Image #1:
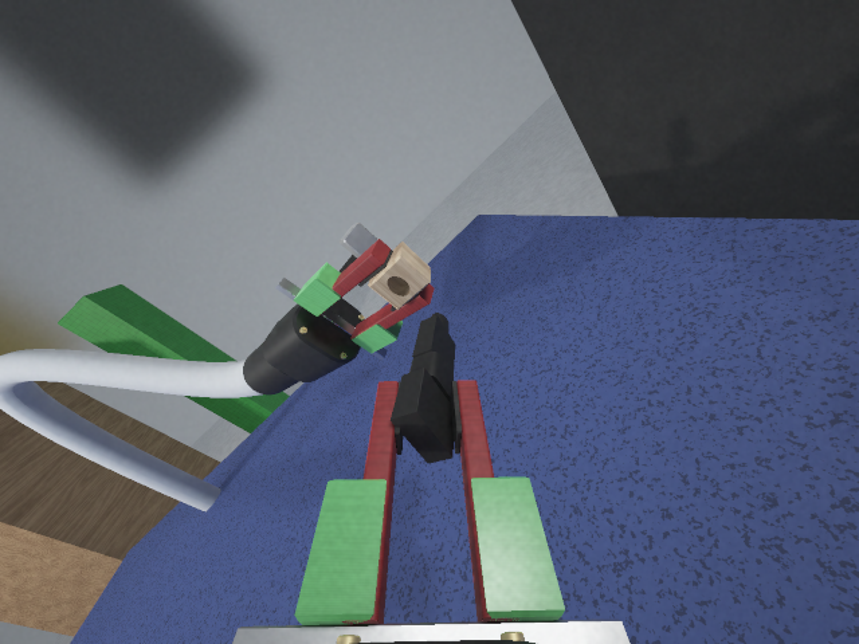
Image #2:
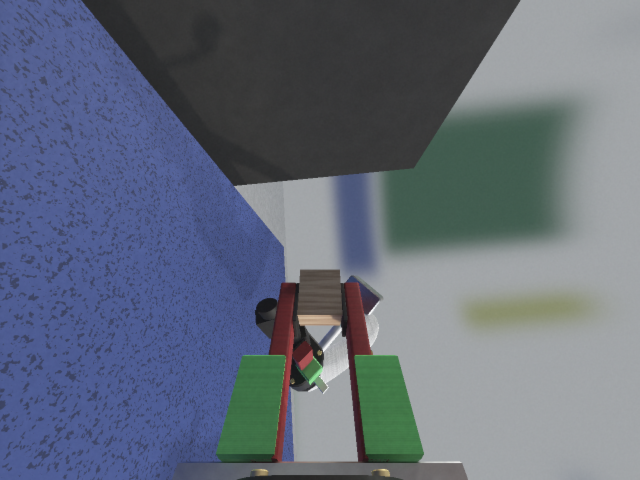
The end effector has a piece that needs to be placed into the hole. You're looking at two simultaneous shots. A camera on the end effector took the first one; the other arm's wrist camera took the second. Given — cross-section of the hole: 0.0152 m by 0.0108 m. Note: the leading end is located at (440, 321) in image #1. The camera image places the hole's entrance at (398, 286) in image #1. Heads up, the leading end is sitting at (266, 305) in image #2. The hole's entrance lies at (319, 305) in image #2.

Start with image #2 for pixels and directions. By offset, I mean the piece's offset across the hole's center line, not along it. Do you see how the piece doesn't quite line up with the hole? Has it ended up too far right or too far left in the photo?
It's ended up too far left.
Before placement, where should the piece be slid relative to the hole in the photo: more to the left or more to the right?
It should be slid more to the right.
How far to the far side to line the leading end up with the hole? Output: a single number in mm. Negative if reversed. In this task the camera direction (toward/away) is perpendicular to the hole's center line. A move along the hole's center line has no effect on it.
-11.4
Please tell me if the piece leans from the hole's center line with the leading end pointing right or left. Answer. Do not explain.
Left
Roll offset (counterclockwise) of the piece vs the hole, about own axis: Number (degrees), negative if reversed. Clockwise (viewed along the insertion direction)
-14
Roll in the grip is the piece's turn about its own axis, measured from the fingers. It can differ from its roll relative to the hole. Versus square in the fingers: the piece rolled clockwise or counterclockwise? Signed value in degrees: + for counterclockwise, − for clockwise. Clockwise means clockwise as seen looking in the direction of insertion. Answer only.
29
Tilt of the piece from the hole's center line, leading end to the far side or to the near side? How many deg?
5 deg to the far side
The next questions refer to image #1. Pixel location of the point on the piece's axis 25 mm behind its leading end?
(436, 346)
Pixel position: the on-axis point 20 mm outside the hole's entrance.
(396, 305)
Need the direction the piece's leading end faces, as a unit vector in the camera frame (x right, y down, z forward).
[0.11, -0.55, 0.83]
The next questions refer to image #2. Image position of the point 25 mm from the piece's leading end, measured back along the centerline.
(276, 319)
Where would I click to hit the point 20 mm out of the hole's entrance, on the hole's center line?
(319, 315)
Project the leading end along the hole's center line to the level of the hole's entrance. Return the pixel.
(265, 303)
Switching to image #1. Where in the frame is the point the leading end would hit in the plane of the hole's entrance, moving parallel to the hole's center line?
(440, 319)
